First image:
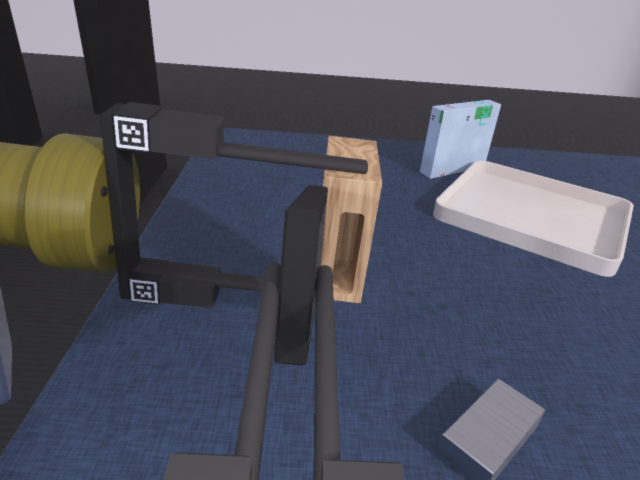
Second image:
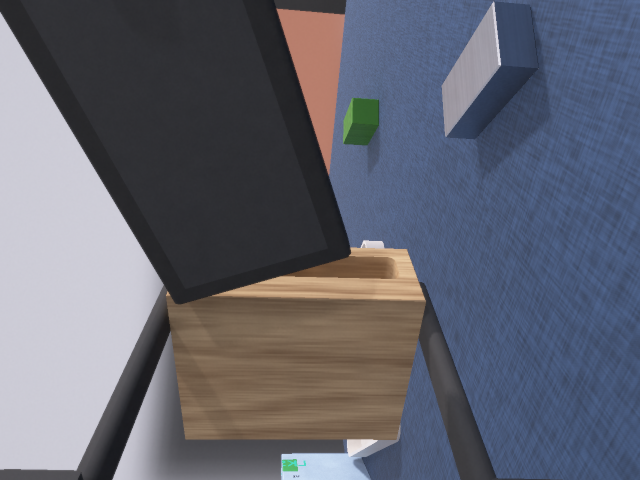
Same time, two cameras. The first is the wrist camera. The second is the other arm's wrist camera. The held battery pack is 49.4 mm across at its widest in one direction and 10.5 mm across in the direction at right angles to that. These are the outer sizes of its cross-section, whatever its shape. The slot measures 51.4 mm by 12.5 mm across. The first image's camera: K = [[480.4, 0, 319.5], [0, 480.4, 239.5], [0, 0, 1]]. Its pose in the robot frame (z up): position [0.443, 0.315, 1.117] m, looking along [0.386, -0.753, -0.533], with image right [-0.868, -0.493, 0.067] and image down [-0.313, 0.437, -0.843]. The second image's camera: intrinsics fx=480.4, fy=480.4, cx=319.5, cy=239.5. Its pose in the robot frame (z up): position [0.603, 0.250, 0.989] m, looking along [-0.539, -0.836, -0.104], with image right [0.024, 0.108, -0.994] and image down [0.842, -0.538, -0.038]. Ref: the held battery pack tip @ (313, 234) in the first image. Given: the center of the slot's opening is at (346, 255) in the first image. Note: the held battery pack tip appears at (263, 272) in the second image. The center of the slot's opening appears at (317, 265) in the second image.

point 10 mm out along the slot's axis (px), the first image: (346, 265)
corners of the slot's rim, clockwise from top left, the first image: (341, 211), (365, 214), (352, 294), (330, 292)
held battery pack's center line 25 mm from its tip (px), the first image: (310, 244)
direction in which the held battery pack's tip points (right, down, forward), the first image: [0.04, -0.18, 0.98]
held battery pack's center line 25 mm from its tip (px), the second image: (227, 193)
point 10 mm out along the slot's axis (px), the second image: (319, 238)
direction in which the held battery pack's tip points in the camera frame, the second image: [0.28, 0.80, 0.52]
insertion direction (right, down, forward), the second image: [-0.06, 0.86, 0.51]
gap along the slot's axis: 10.3 mm
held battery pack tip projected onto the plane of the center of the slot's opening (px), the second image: (263, 301)
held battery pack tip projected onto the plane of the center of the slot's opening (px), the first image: (314, 225)
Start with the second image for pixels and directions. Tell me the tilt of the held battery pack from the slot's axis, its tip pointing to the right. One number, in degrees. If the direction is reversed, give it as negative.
20
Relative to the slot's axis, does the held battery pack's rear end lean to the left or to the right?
left
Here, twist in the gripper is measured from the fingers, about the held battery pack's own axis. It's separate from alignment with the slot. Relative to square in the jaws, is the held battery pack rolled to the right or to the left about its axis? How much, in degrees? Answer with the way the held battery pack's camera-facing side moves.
1 degree left
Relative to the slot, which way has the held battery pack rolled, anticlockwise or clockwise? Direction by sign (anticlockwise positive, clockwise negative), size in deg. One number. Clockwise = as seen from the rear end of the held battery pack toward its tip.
1
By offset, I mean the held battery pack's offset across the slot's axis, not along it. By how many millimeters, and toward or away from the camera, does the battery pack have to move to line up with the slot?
19.1 mm away from the camera.
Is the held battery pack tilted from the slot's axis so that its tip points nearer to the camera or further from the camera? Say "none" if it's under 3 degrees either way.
none
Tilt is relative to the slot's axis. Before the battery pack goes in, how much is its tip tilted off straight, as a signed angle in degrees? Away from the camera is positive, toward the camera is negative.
+2°
